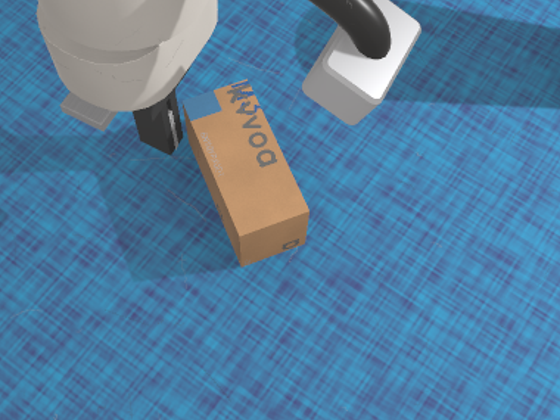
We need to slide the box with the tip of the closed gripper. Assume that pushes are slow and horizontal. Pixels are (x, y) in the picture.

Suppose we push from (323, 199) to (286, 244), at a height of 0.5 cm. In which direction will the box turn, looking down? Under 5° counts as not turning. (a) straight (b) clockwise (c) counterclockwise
b
